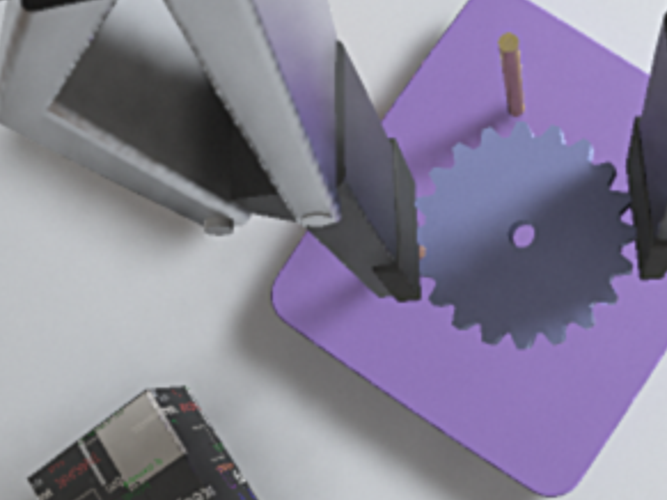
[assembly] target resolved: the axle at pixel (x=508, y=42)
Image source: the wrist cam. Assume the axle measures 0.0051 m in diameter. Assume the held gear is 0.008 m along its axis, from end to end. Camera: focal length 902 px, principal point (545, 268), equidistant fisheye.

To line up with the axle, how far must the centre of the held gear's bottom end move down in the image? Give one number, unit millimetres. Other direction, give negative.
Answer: -49
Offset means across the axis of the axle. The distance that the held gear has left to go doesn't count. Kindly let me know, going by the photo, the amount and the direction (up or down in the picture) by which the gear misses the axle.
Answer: Down, 49 mm
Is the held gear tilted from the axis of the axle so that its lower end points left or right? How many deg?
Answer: Right, 7.1°
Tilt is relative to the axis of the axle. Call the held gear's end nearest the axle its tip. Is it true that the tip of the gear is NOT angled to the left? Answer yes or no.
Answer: yes
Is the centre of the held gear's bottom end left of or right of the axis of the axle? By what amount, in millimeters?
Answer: Right, 5 mm
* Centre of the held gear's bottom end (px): (526, 237)
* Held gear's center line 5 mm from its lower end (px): (522, 235)
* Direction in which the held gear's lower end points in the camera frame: [0.12, 0.08, 0.99]
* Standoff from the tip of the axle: 13 mm
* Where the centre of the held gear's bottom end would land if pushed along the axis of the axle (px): (527, 245)
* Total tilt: 7.1°
